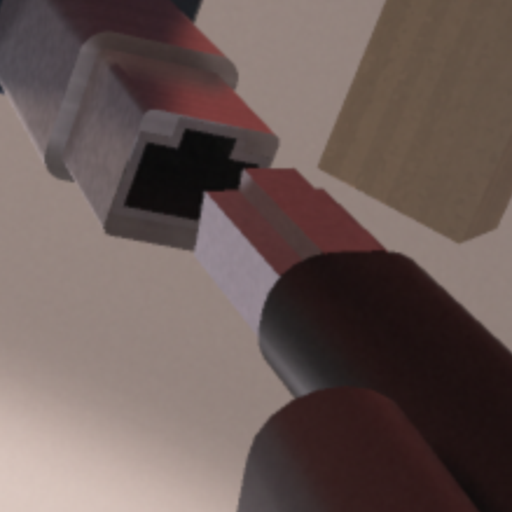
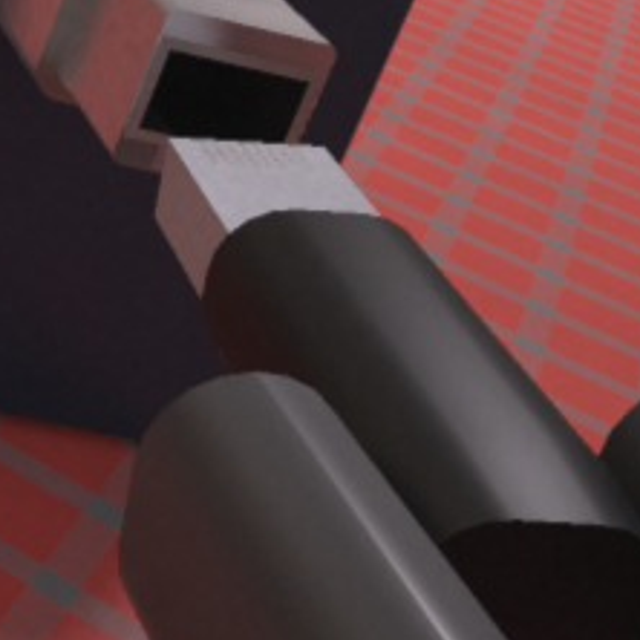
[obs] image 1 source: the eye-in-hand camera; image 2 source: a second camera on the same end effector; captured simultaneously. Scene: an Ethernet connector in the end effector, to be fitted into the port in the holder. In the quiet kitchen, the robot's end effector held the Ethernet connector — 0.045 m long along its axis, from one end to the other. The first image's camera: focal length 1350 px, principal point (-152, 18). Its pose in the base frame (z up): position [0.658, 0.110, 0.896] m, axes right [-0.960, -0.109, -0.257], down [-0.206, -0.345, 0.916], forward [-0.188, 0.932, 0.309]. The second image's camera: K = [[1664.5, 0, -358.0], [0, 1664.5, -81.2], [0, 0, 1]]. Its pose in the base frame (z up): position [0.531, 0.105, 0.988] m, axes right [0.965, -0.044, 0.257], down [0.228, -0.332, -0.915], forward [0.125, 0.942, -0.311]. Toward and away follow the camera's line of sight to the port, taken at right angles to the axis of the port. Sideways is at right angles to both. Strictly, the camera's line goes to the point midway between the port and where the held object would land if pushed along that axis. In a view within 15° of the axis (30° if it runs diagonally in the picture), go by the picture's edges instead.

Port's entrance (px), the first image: (191, 185)
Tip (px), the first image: (257, 220)
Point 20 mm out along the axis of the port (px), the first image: (272, 292)
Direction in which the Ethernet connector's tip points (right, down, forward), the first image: [-0.17, -0.35, 0.92]
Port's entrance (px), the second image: (223, 105)
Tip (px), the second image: (237, 180)
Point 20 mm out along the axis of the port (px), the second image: (331, 230)
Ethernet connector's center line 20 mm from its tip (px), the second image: (338, 326)
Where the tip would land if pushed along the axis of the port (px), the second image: (190, 121)
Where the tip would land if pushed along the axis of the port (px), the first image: (217, 171)
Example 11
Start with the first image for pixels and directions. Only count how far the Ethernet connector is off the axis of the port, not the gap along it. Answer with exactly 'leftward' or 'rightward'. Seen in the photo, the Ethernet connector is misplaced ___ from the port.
rightward
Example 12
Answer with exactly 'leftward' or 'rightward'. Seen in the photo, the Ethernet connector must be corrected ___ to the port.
leftward
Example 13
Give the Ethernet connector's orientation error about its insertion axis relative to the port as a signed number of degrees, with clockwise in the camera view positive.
-12°
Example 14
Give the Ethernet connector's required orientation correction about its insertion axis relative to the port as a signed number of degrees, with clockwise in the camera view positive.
12°
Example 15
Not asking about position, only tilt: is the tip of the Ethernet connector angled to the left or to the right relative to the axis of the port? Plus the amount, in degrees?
Left, 2 degrees
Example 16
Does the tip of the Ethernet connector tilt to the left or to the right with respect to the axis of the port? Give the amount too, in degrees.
Left, 2 degrees
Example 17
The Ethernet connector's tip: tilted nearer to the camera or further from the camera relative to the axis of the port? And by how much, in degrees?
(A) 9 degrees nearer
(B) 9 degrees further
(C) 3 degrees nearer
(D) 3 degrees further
C
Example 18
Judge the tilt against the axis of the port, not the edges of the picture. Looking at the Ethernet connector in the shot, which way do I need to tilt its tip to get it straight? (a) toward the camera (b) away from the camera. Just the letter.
b
